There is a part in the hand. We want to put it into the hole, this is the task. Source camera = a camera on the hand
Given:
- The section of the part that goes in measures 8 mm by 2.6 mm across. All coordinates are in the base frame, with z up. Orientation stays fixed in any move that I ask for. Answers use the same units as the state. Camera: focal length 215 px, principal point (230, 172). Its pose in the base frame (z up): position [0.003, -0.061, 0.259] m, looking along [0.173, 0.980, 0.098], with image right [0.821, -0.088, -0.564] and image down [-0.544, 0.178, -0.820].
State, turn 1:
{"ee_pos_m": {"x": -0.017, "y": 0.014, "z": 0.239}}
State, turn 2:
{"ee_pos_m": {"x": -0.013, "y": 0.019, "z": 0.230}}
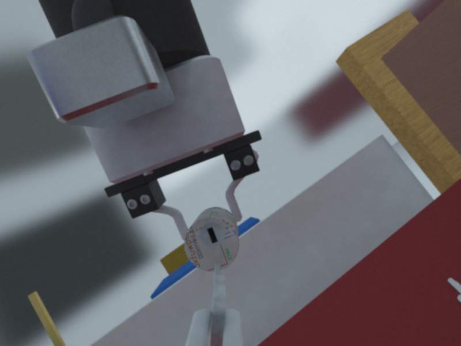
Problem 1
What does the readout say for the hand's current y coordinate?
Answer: 0.019
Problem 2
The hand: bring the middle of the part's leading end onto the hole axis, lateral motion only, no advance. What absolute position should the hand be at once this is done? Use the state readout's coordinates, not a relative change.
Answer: {"x": -0.007, "y": 0.016, "z": 0.245}
